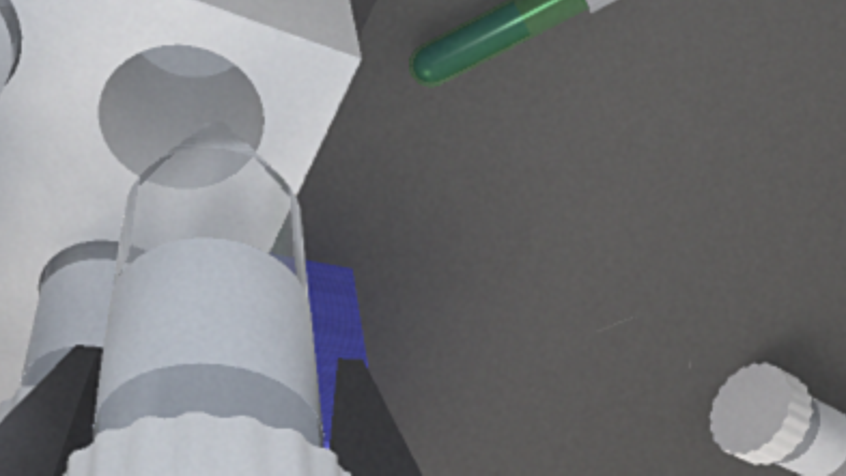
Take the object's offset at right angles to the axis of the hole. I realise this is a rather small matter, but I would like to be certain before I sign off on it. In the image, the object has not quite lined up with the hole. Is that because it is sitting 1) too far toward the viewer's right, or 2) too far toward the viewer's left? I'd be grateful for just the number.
1
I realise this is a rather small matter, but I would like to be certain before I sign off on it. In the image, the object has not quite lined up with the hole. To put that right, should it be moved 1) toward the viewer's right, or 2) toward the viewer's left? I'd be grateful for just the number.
2
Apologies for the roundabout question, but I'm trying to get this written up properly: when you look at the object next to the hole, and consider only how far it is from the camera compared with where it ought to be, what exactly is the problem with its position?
It's too far from the camera
